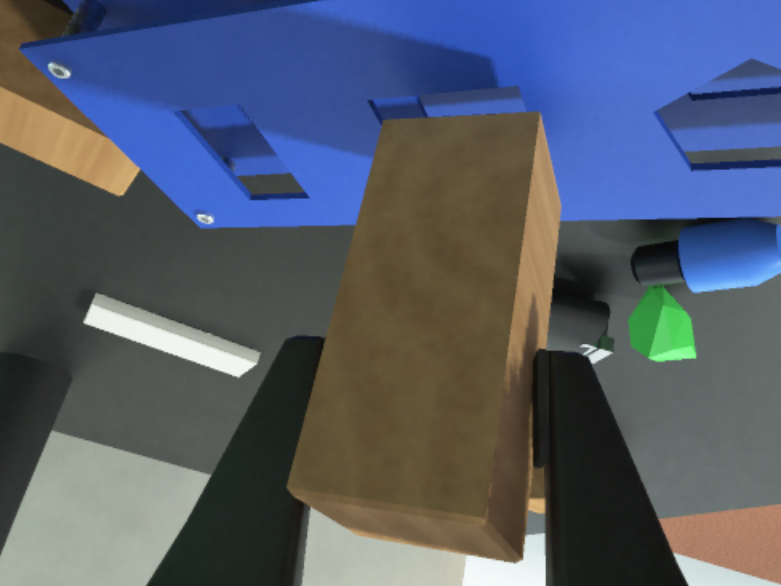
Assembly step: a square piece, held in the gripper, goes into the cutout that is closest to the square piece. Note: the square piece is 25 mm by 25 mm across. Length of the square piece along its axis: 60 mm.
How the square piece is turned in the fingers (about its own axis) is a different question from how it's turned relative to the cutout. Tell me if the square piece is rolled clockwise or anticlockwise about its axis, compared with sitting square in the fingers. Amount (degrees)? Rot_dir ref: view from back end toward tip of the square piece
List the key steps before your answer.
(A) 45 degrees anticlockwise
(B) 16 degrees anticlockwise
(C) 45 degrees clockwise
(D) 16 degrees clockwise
Across its tip, its midline runs from (410, 163) to (547, 159)
Square in the fingers, that would run from (407, 151) to (547, 171)
So it's rolled about 16° anticlockwise
Answer: B

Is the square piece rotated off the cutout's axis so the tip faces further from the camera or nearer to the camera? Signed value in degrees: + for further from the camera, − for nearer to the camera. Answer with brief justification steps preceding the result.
Tip at (476, 161)
50 mm back along its center line: (423, 456)
If it were straight, that would be at (423, 456)
The difference has a component of 0.2 px nearer to the camera
At about 1.77 px/mm, that's 0.2 / 1.77 = 0.1 mm
Its back end leans asin(0.1 / 50) = 0° that way
Answer: 0

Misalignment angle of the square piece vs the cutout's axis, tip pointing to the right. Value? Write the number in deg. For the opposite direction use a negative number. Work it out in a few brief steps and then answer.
Tip at (476, 161)
50 mm back along its center line: (423, 456)
If it were straight, that would be at (423, 456)
The difference has a component of 0.4 px to the left
At about 7.4 px/mm, that's 0.4 / 7.4 = 0.1 mm
Its back end leans asin(0.1 / 50) = 0° that way
Answer: 0

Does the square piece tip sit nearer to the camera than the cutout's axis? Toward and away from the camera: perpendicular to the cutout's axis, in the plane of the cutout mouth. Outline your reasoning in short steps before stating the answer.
Tip at (476, 161), cutout at (460, 143)
Gap along the axis ≈ 7.2 mm
Pushed straight in, it lands at (482, 127)
Its miss has a component of 18.6 px nearer to the camera
Scale that way ≈ 3.53 px/mm
Offset = 18.6 / 3.53 = 5.3 mm
Answer: yes

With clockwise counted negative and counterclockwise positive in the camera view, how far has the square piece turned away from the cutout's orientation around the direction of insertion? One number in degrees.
-2°

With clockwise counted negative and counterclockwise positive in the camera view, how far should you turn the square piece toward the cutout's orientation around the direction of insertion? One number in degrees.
+2°
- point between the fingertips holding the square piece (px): (434, 349)
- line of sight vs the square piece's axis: 54 degrees
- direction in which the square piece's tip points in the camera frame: [0.21, -0.85, 0.48]
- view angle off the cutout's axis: 53 degrees
